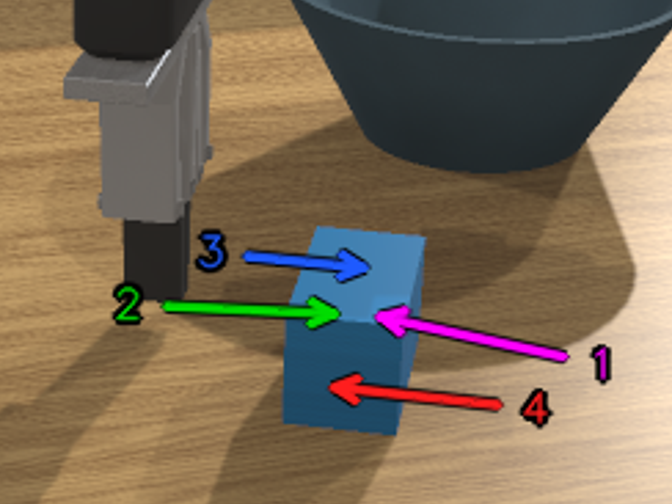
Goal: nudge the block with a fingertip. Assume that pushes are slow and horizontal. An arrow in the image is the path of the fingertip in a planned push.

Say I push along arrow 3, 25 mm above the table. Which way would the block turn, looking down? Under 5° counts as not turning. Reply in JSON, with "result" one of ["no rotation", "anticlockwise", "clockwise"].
{"result": "clockwise"}

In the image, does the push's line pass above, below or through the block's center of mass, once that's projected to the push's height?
Above it

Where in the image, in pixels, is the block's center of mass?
[355, 327]

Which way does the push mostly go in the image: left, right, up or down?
right

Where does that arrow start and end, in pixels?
From [247, 256] to [363, 267]
